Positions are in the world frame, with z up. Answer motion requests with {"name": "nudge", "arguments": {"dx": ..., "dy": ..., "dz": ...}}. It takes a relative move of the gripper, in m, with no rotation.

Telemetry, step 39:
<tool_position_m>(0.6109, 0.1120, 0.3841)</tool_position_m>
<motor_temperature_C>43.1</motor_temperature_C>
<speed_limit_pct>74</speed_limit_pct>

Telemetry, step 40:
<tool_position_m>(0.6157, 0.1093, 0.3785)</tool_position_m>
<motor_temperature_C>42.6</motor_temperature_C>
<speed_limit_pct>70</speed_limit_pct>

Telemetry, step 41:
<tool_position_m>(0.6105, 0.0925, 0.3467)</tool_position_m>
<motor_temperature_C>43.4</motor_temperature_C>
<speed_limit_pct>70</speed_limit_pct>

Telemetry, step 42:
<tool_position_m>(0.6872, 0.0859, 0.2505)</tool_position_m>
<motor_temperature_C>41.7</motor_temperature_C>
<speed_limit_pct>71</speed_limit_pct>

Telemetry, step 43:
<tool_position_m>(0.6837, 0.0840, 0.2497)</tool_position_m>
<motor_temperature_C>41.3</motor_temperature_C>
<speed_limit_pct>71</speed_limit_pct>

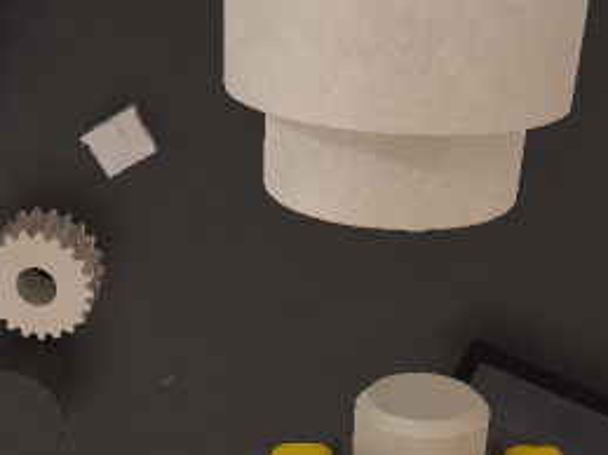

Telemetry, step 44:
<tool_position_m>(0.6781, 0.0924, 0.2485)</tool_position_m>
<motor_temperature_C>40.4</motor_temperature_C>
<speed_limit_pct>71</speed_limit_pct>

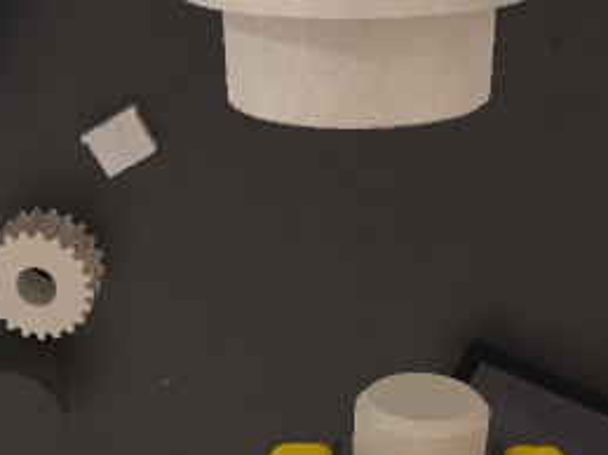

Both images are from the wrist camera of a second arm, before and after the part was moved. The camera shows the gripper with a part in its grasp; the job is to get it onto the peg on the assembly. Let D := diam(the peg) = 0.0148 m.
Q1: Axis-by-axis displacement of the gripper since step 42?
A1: (-0.0091, 0.0065, -0.0020)
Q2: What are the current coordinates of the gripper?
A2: (0.6781, 0.0924, 0.2485)
